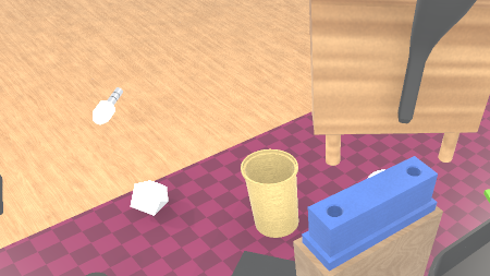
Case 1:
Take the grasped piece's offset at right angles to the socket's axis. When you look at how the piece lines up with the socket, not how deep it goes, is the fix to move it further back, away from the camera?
Yes

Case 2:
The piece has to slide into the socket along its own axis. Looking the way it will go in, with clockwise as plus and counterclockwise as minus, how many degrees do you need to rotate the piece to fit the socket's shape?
-31°

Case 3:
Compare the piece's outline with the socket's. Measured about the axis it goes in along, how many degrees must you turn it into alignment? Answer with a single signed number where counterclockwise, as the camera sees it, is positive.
+31 degrees

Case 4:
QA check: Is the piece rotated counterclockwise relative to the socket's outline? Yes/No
No

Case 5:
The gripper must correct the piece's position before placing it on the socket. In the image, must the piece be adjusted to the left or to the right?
To the left

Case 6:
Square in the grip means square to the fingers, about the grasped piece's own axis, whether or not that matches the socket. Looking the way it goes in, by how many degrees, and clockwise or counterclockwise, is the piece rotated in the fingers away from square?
It's rotated 9° counterclockwise away from square.

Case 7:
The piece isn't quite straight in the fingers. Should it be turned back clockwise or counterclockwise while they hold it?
It should be turned back clockwise, 9 degrees.

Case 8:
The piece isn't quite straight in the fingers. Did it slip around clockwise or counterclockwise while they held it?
It slipped around counterclockwise, 9 degrees.
